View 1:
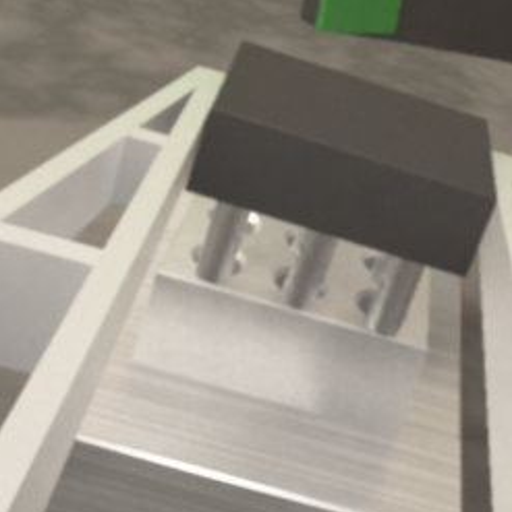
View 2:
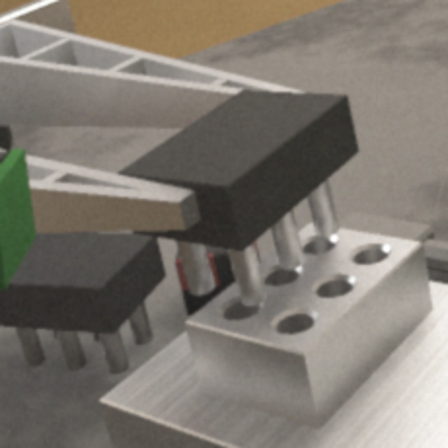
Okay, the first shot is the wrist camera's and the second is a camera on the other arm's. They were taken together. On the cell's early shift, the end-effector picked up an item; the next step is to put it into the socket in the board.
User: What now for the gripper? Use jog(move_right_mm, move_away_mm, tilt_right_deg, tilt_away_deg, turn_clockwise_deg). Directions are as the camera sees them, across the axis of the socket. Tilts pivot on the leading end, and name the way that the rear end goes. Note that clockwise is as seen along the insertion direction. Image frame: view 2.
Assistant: jog(6.6, -6.2, 2, 1, 2)
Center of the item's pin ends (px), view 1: [302, 276]
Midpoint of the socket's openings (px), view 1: [306, 261]
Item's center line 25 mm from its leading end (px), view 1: [359, 120]
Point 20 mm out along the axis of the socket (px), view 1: [344, 142]
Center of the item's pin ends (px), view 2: [266, 258]
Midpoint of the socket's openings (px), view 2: [307, 280]
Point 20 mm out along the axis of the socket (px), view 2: [287, 181]
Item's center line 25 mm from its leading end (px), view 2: [236, 137]
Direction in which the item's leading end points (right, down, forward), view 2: [0.21, 0.92, 0.34]
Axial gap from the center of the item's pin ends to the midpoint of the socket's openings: 2.8 mm
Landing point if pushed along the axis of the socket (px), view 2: [269, 271]
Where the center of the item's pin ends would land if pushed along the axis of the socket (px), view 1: [297, 293]
